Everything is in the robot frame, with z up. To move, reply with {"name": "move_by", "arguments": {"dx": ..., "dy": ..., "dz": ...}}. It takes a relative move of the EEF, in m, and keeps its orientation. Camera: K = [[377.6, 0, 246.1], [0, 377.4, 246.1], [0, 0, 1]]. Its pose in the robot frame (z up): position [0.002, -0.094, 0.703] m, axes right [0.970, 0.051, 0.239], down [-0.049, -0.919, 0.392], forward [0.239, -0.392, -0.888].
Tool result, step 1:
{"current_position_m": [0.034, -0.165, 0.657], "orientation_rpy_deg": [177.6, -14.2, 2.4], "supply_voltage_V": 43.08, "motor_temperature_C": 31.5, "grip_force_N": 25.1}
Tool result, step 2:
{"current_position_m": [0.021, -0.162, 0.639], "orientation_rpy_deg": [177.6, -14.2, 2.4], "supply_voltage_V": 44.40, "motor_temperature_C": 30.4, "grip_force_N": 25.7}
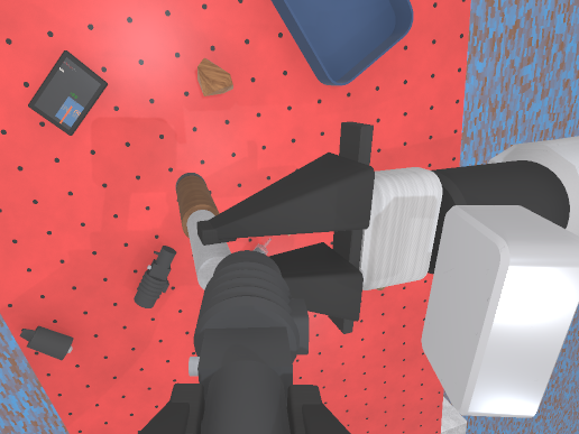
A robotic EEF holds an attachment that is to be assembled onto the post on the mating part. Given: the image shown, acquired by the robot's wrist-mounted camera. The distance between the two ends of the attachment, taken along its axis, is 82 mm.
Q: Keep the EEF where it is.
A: {"name": "move_by", "arguments": {"dx": 0.000, "dy": 0.000, "dz": 0.000}}
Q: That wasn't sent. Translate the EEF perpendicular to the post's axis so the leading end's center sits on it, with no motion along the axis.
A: {"name": "move_by", "arguments": {"dx": -0.011, "dy": 0.001, "dz": 0.000}}
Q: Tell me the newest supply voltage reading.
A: 44.40 V
